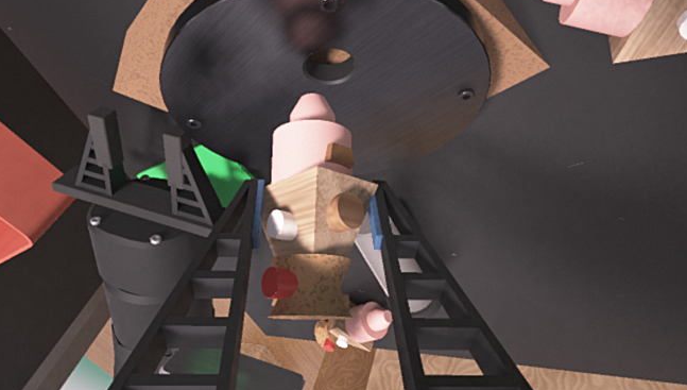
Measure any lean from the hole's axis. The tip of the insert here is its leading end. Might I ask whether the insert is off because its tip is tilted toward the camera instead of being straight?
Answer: Yes
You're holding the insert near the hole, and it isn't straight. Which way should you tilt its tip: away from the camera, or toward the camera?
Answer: away
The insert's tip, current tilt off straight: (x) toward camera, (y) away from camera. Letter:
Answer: x
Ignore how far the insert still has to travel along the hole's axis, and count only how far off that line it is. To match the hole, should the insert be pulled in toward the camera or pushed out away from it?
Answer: Pulled in
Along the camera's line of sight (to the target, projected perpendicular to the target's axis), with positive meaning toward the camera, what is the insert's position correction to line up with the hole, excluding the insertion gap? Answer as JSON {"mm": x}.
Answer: {"mm": 4.0}
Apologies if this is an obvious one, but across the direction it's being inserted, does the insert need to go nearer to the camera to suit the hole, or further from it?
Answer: nearer
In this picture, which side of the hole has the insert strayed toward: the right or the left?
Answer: It has strayed toward the left.
